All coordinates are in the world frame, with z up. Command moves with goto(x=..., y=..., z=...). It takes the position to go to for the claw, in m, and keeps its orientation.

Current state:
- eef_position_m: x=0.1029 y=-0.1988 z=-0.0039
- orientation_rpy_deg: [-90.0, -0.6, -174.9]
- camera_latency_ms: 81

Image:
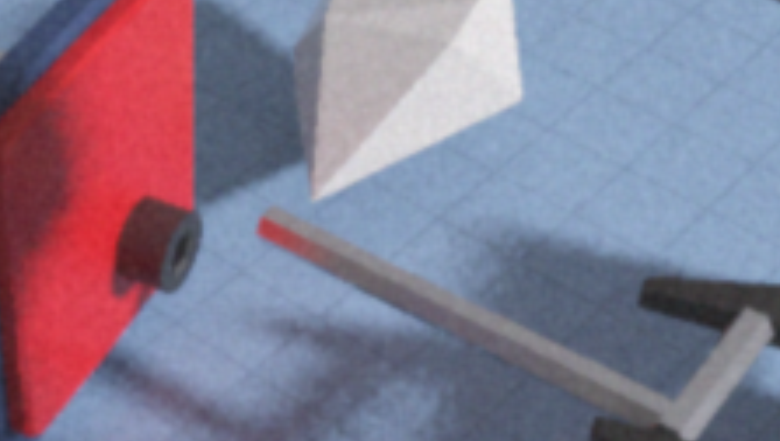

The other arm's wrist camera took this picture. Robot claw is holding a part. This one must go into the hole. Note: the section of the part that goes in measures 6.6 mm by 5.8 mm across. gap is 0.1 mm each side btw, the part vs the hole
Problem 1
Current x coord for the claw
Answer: 0.1029
